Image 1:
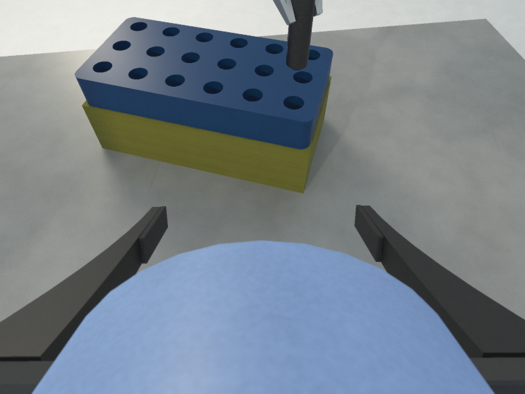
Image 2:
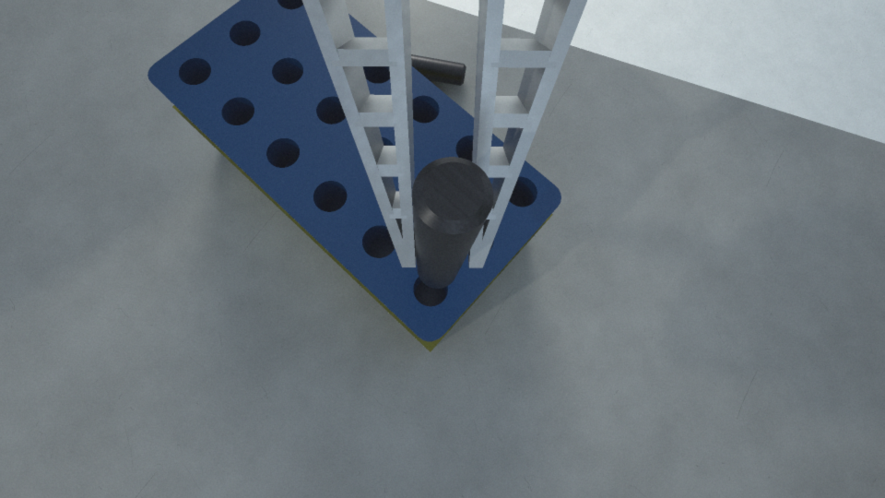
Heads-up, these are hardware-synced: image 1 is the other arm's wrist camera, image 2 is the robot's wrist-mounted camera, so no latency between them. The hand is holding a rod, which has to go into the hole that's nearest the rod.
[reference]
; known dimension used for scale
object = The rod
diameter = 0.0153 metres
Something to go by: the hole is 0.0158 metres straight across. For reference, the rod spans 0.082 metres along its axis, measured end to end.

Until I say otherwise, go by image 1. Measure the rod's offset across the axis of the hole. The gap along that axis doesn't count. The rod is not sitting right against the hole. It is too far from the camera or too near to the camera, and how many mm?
Too far from the camera, by 3.8 mm.

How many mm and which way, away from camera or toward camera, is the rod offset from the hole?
3.8 mm away from the camera.
